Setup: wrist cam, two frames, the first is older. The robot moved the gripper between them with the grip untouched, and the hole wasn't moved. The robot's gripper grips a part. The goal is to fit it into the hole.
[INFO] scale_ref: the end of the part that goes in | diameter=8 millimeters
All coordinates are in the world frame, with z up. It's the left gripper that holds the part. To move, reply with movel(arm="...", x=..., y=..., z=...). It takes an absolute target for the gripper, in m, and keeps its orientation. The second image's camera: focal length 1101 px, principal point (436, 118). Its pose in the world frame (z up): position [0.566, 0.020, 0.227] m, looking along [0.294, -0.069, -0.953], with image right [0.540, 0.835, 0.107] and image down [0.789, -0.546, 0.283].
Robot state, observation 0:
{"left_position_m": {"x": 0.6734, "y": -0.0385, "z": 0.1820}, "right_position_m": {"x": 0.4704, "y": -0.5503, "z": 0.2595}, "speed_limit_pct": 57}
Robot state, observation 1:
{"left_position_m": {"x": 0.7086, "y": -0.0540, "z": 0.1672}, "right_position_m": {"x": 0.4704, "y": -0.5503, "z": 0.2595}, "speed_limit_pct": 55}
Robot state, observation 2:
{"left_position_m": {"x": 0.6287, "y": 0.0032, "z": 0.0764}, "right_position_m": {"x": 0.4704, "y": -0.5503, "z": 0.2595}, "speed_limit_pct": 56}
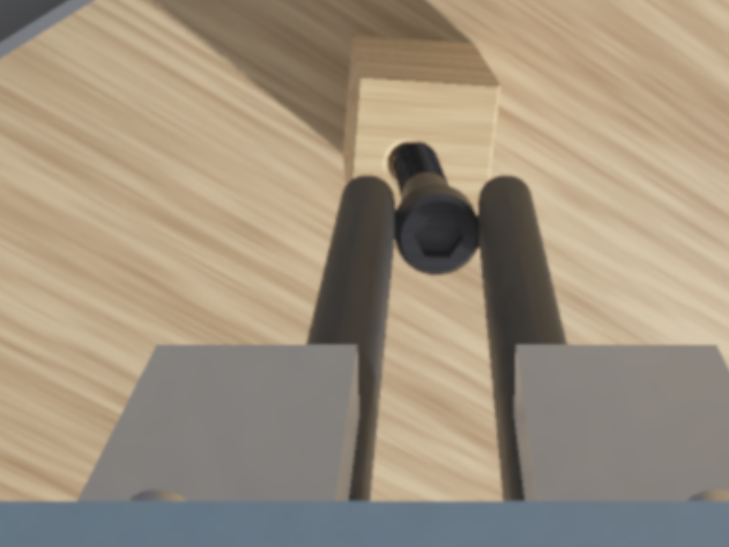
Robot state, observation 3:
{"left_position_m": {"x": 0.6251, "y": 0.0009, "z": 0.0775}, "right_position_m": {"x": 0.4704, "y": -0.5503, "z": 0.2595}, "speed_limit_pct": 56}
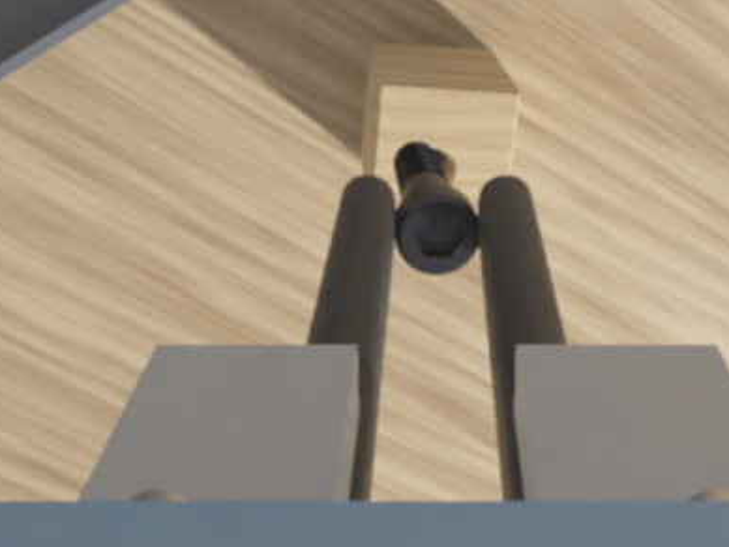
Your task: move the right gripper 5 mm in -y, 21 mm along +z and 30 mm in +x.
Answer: movel(arm="right", x=0.5004, y=-0.5553, z=0.2805)

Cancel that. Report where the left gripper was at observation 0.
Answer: {"x": 0.6734, "y": -0.0385, "z": 0.1820}
